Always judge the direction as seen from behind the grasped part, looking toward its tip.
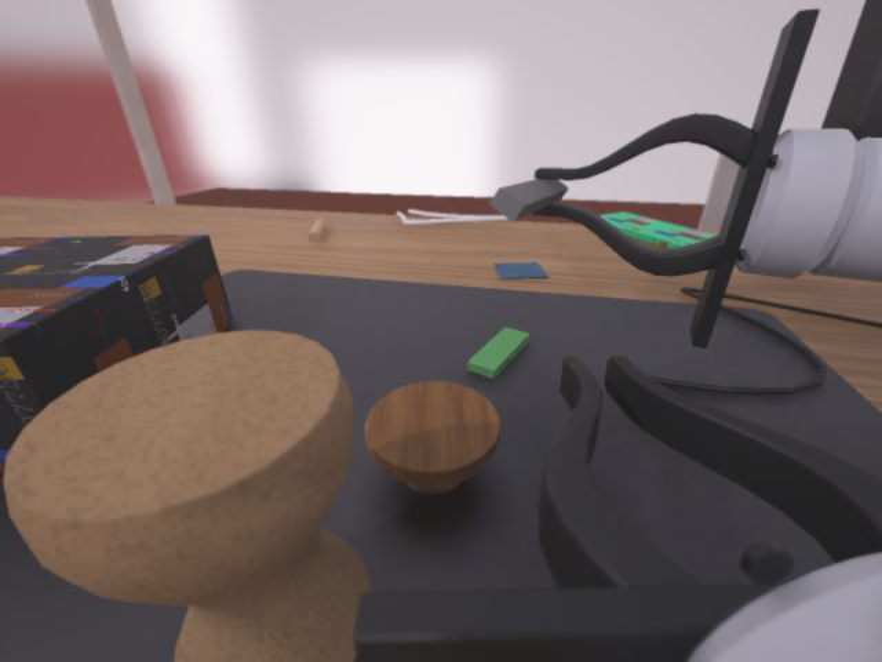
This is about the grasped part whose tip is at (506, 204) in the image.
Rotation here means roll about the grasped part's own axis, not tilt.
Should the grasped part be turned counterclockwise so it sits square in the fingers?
No
